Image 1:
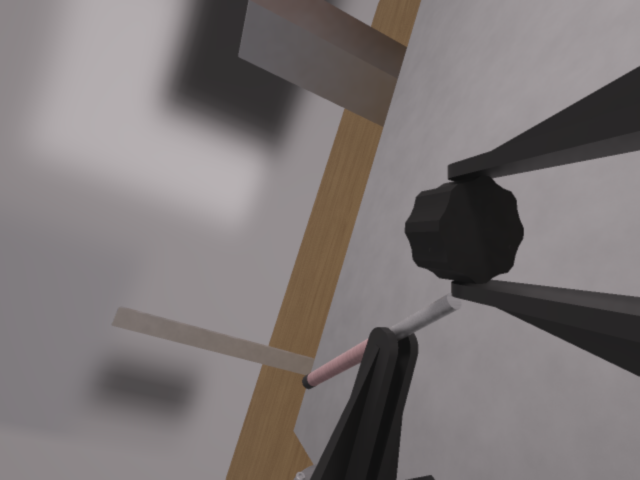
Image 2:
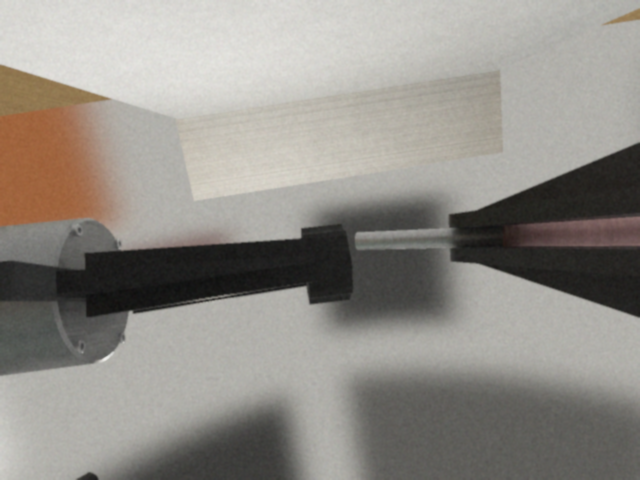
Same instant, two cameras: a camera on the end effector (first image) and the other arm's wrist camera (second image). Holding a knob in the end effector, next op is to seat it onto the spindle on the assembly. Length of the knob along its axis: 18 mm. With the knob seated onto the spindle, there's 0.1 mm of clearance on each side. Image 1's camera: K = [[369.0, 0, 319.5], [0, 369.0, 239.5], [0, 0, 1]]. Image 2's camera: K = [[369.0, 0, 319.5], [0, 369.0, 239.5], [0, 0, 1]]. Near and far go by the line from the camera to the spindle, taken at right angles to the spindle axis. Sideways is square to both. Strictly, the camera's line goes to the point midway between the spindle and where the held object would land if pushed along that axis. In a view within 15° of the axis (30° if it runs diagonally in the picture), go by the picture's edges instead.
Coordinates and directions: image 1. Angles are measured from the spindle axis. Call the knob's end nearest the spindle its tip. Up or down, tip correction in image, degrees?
Down 25°
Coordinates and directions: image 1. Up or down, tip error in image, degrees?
Up 25°
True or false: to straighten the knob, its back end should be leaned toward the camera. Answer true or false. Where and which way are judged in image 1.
false
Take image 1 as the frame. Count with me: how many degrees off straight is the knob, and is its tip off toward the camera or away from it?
20 degrees, away from the camera.
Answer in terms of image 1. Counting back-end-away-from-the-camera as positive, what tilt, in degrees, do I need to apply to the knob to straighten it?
20 degrees
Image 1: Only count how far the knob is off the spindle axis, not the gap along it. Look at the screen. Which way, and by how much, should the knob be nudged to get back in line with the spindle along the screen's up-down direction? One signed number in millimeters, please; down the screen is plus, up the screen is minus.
+22.5 mm
